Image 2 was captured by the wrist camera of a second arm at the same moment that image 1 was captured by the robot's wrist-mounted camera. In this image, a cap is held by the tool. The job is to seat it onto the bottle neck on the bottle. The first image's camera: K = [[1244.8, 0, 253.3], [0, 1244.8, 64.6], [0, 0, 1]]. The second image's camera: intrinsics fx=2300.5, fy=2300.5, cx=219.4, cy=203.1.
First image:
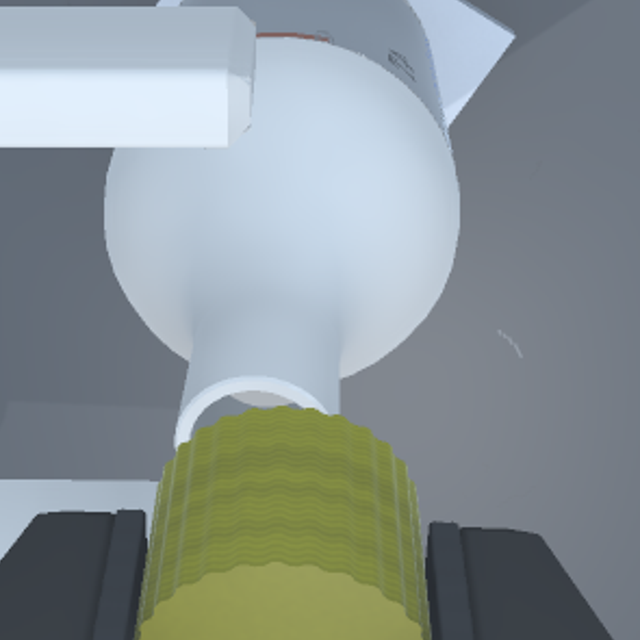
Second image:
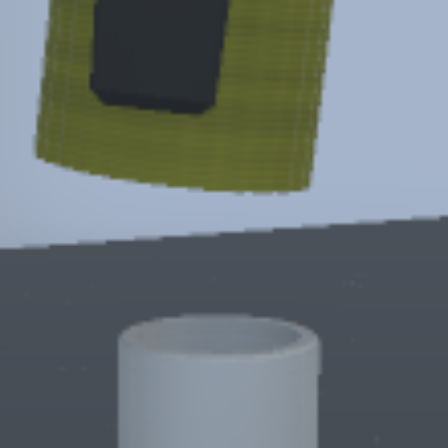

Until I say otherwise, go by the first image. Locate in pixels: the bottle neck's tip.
(256, 448)
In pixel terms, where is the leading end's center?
(286, 507)
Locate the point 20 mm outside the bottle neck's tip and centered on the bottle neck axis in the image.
(238, 620)
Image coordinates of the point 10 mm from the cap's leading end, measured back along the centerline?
(283, 614)
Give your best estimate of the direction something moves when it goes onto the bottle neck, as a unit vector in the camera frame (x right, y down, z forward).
[0.07, -0.34, 0.94]
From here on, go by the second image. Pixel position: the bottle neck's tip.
(218, 335)
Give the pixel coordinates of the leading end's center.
(172, 168)
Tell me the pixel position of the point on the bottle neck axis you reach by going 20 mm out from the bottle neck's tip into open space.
(220, 62)
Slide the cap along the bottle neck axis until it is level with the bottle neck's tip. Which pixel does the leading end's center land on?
(172, 325)
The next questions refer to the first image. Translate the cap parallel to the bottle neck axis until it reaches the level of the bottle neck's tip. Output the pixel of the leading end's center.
(292, 416)
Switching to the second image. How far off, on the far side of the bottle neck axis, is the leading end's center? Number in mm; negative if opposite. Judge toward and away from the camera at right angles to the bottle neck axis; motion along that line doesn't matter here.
+3.2
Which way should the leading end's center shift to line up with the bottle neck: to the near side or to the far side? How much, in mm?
Near side, 3.2 mm
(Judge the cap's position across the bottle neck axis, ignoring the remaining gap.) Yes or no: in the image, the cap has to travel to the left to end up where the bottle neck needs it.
No
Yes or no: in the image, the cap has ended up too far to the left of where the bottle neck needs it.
Yes
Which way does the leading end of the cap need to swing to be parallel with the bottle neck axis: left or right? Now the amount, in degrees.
Right, 6 deg
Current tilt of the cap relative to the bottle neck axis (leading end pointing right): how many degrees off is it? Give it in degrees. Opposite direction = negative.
-6
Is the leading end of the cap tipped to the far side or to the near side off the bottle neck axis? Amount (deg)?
Near side, 1 deg
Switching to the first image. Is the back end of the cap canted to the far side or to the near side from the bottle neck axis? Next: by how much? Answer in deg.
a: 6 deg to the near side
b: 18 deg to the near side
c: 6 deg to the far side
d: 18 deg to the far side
c
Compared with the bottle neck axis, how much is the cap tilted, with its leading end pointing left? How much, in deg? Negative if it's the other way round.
+2
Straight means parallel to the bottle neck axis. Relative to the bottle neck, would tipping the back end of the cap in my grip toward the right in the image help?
No
